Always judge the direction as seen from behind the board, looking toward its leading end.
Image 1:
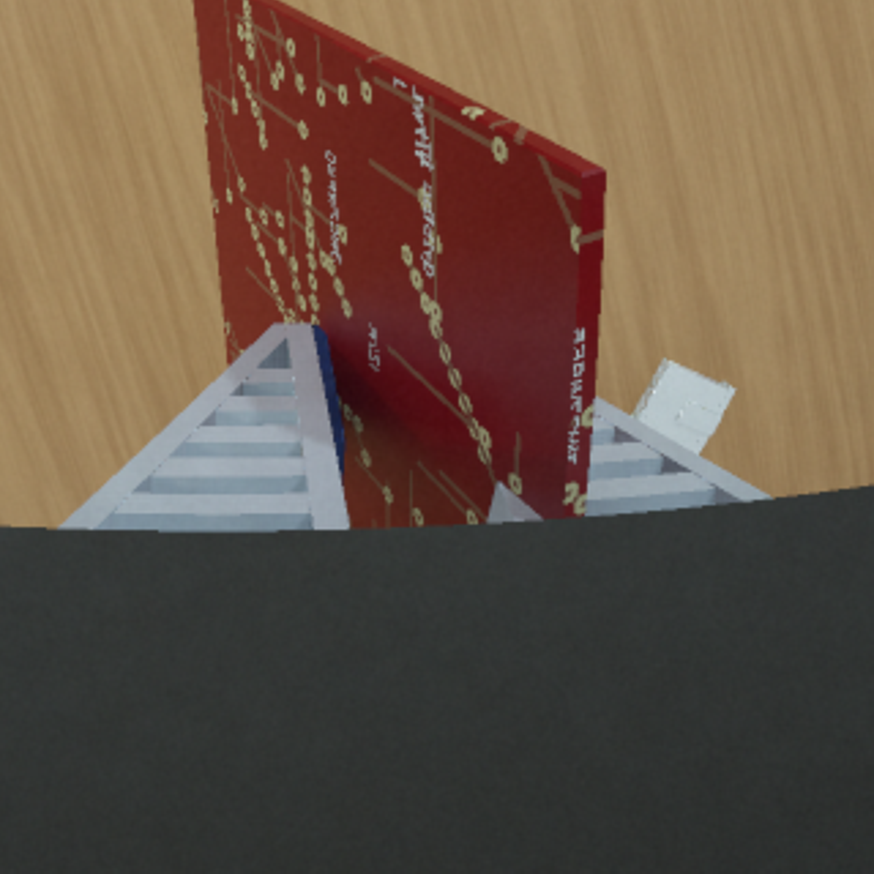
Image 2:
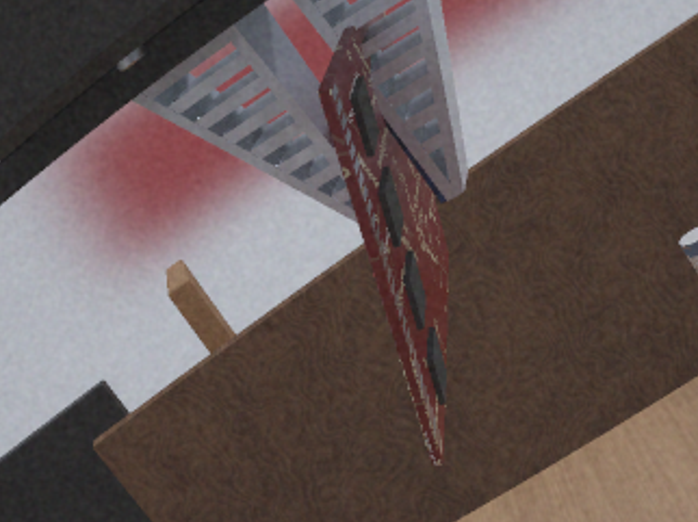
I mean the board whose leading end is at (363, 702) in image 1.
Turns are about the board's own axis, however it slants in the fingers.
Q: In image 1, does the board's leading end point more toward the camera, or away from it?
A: away

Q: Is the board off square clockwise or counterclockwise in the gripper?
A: counterclockwise

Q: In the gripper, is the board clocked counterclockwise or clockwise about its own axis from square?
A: counterclockwise
